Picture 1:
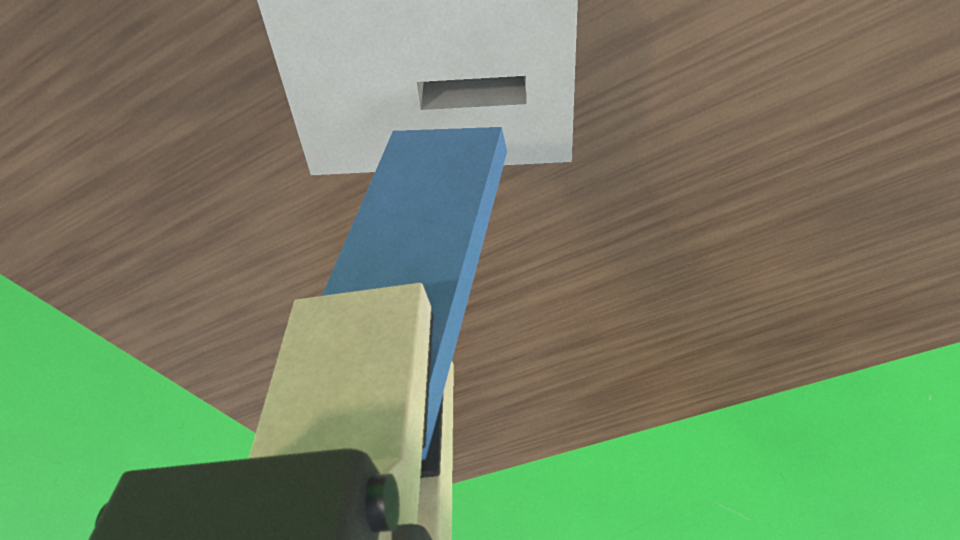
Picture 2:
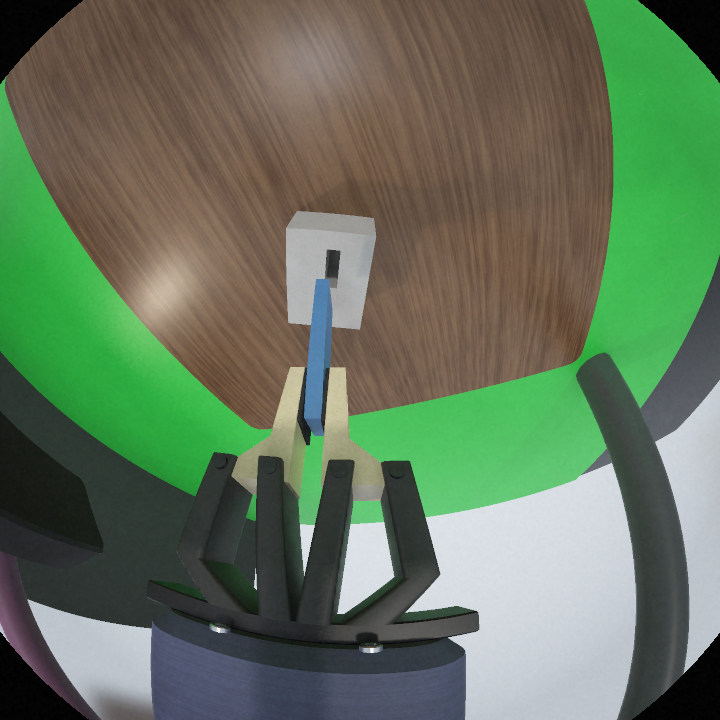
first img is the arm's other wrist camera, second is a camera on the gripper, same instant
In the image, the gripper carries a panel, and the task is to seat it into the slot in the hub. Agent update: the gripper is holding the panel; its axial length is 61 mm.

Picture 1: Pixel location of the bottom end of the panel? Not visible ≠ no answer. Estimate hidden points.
[449, 140]

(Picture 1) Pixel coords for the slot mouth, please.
[472, 93]

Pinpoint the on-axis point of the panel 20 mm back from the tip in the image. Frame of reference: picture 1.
[422, 218]

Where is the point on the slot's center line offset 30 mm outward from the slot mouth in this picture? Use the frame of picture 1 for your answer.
[470, 190]

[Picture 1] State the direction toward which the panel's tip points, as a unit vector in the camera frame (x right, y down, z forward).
[0.20, -0.76, 0.62]

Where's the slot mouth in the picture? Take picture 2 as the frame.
[332, 269]

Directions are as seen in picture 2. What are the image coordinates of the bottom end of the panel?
[324, 295]

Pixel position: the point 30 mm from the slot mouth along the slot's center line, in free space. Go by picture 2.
[326, 304]

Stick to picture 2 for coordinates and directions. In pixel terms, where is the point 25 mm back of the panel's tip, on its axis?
[321, 340]

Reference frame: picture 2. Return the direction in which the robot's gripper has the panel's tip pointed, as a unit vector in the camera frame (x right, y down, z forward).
[-0.02, -0.85, 0.52]

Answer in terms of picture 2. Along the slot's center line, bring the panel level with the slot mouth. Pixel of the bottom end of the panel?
[328, 275]

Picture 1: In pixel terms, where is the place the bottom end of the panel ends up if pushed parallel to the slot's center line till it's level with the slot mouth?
[452, 87]

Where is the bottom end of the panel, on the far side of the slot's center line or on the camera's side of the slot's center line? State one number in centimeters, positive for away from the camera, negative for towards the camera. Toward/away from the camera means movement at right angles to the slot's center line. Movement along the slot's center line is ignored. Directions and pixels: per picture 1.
-0.1

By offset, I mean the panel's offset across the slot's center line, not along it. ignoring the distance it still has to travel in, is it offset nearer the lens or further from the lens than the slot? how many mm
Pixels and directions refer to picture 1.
nearer the lens, 1 mm

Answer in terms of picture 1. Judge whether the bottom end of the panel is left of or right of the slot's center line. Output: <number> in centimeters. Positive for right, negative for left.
-0.4

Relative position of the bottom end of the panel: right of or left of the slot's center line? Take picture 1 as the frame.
left

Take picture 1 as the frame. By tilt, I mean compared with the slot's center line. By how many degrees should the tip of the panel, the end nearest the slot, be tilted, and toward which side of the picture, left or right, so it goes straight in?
11° to the left

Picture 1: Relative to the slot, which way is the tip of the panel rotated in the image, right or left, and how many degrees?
Right, 11 degrees

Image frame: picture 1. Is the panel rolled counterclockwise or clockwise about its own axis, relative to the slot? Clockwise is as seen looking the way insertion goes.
counterclockwise

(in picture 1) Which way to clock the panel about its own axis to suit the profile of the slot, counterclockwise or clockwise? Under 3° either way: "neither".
clockwise

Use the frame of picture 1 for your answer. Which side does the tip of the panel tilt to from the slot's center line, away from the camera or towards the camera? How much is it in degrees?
4° towards

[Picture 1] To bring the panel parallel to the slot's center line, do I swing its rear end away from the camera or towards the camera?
towards

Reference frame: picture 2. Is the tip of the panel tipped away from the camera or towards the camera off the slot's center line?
towards

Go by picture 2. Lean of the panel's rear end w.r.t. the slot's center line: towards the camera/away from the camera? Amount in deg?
11° away
